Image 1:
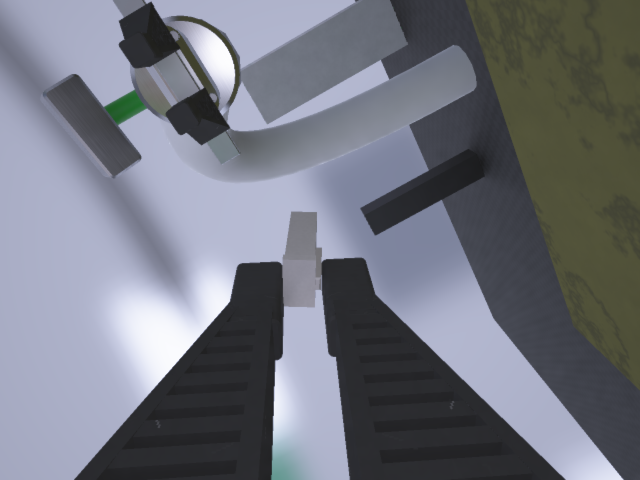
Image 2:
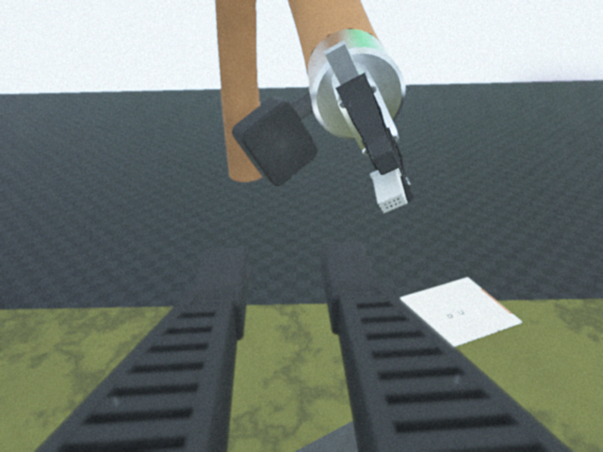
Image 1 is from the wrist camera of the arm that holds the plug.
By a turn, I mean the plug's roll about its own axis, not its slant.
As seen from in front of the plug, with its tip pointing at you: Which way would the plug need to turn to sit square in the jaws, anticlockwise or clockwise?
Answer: Clockwise
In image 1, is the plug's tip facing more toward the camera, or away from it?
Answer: Away
